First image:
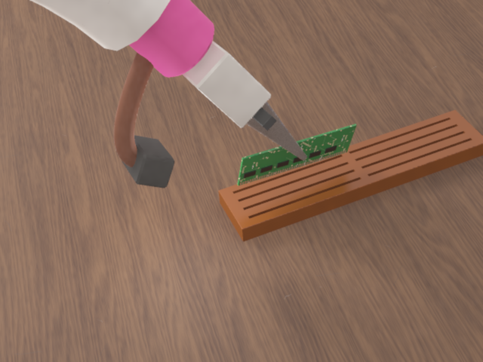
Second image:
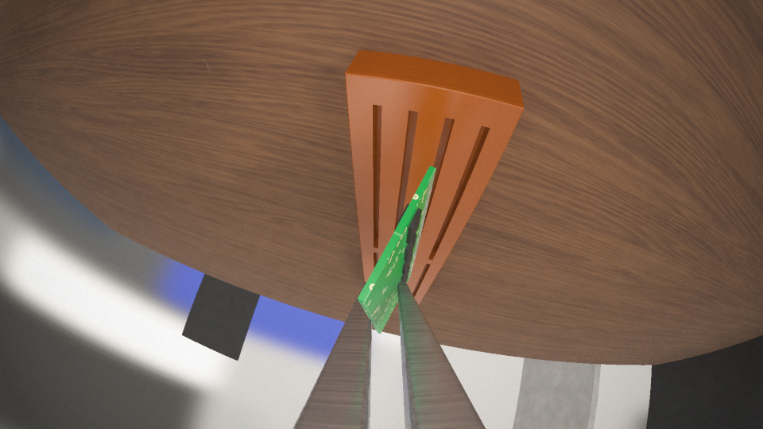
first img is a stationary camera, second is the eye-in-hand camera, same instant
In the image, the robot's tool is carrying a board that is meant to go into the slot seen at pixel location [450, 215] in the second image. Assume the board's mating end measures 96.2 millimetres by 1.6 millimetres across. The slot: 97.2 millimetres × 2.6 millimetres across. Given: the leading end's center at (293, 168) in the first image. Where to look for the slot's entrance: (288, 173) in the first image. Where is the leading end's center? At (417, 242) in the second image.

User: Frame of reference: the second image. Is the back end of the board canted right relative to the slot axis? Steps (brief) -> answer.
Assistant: Leading end at (417, 242)
30 mm back along its center line: (380, 313)
If it were straight, that would be at (400, 319)
The difference has a component of 22.2 px left
At about 2.9 px/mm, that's 22.2 / 2.9 = 7.7 mm
Its back end leans asin(7.7 / 30) = 15° that way, so its leading end points right
So: no
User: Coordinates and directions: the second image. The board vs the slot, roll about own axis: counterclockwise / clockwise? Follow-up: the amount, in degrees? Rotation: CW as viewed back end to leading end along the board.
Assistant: counterclockwise, 1 degree
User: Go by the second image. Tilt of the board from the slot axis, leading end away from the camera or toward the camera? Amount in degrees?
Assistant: toward, 3 degrees
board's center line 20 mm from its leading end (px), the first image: (297, 152)
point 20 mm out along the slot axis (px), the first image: (288, 155)
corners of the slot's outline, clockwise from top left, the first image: (234, 191), (339, 154), (341, 156), (235, 193)
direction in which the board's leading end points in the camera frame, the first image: [-0.10, 0.57, 0.81]
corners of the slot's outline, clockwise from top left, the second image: (479, 129), (488, 131), (433, 259), (428, 258)
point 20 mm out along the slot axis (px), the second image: (443, 260)
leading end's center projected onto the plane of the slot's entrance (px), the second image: (423, 208)
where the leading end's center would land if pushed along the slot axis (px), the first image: (293, 182)
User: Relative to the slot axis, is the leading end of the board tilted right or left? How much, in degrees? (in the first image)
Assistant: left, 10 degrees
